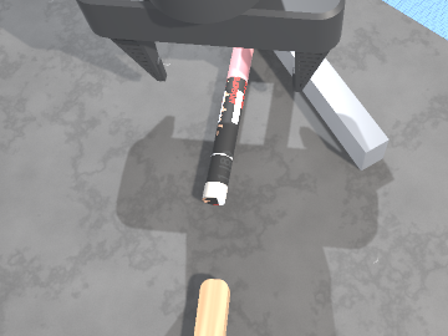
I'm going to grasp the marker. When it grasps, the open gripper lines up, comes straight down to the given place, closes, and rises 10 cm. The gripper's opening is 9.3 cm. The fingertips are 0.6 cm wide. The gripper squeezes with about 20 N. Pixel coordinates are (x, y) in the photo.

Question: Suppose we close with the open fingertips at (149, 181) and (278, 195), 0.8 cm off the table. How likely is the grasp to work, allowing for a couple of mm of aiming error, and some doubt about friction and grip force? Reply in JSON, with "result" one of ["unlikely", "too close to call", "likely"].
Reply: {"result": "likely"}
